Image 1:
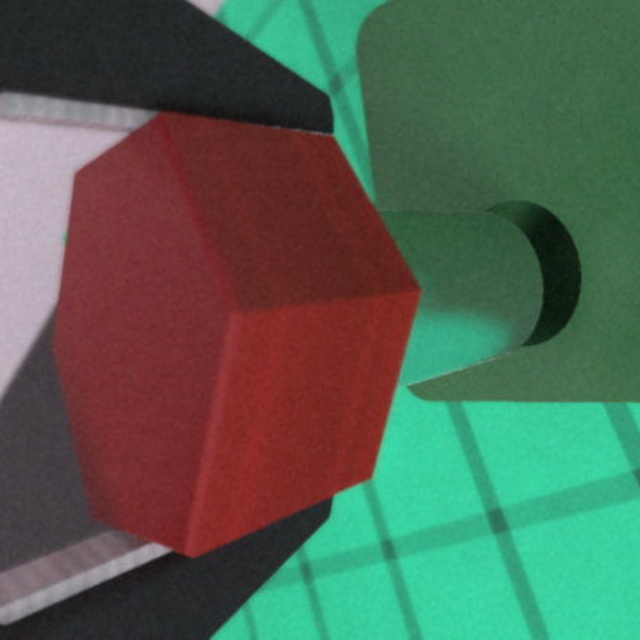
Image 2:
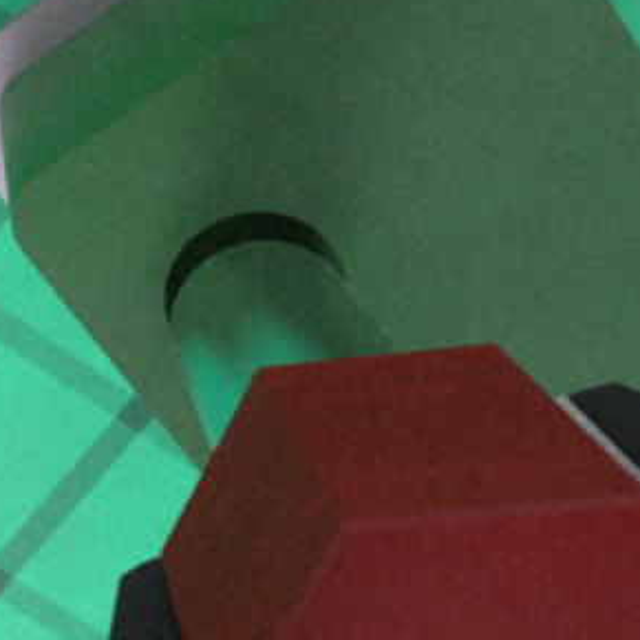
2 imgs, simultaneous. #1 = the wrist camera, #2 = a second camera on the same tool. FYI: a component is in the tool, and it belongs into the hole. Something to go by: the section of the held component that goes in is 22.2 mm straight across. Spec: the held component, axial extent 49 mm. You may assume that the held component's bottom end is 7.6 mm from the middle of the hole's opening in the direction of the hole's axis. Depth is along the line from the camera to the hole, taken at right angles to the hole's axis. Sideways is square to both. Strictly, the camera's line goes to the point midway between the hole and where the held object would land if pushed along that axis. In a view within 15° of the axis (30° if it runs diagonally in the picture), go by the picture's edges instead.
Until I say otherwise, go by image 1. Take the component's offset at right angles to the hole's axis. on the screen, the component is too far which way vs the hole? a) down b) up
a
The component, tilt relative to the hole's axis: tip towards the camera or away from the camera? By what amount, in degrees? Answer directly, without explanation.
Towards, 1°
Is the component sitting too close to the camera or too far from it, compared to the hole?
Too far
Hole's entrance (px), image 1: (516, 272)
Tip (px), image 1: (481, 284)
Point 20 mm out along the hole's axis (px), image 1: (431, 285)
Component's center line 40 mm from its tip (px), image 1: (223, 319)
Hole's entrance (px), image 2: (255, 295)
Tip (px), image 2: (261, 326)
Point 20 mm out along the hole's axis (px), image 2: (315, 397)
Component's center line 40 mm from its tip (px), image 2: (434, 613)
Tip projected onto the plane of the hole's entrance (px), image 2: (242, 292)
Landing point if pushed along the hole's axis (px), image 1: (509, 280)
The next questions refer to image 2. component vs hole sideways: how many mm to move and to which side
1.2 mm, right
